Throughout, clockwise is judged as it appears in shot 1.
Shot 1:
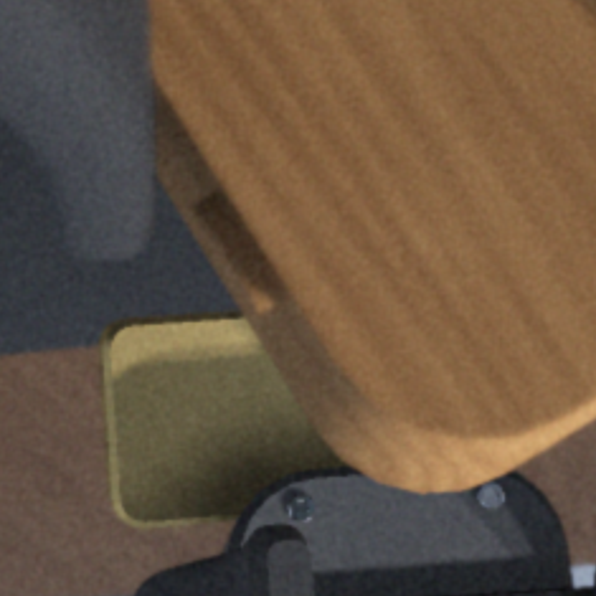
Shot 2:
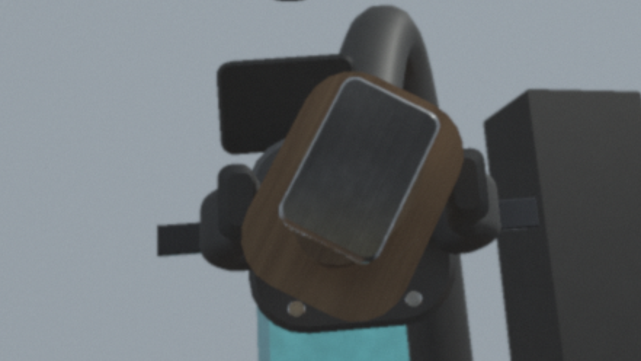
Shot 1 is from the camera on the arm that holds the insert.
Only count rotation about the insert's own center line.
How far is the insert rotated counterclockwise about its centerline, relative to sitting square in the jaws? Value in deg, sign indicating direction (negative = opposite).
30
